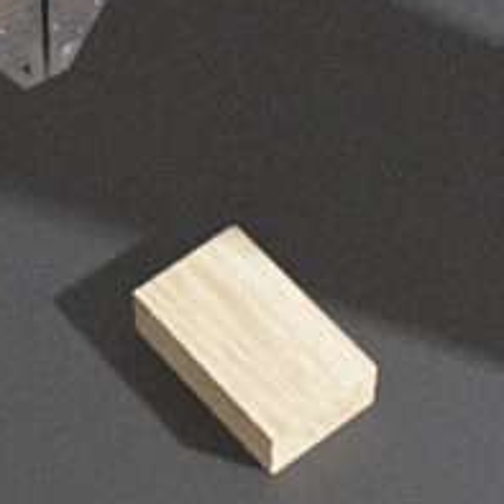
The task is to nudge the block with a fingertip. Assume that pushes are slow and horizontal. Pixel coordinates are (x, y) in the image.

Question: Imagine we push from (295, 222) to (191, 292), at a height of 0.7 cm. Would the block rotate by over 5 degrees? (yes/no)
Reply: yes
